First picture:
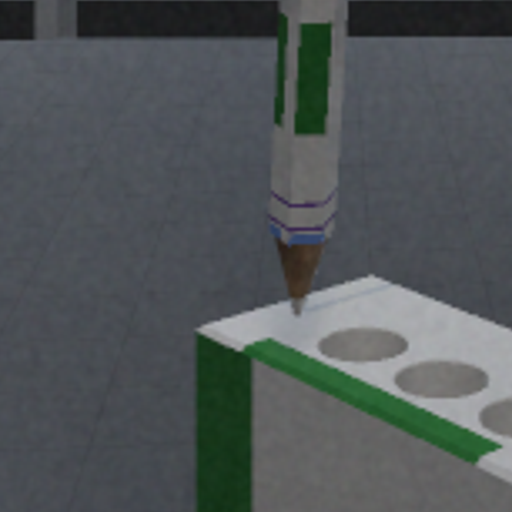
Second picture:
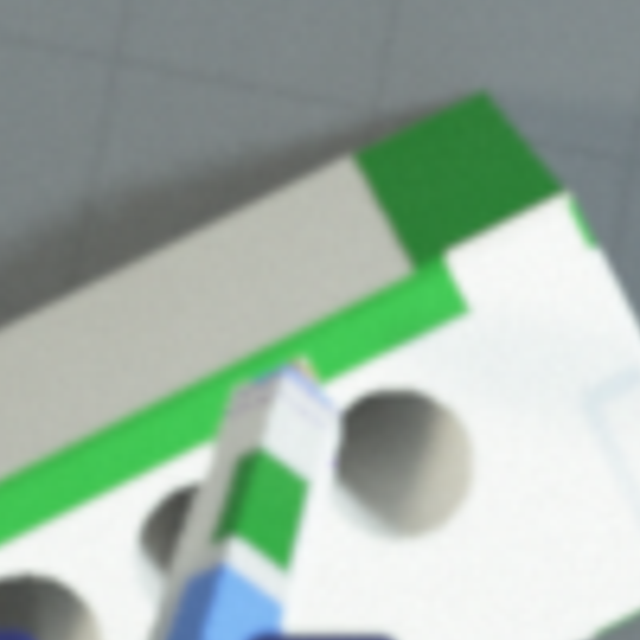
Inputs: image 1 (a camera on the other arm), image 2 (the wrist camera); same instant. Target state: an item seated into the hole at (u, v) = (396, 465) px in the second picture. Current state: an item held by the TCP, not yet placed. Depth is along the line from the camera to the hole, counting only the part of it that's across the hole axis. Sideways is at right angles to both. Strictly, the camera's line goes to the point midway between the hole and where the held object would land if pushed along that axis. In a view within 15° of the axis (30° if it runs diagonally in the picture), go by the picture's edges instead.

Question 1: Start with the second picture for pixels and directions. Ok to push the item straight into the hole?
No. Tilt the item's rear end 12 deg right and 5 deg farther from the camera, pivoting on its leading end. Shift the item 3.7 mm right and 12.7 mm farther from the camera. Then push it straight in.

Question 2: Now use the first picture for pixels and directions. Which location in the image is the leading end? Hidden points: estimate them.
(297, 315)

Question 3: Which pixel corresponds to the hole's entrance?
(364, 344)

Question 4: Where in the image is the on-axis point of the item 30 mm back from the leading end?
(309, 96)

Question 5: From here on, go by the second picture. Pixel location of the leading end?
(301, 364)

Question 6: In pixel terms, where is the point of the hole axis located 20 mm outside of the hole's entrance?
(444, 579)

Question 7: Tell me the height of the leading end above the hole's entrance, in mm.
8.0 mm

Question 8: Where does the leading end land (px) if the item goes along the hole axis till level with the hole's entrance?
(287, 327)

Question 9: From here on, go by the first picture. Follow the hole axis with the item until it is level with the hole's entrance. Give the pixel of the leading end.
(296, 377)
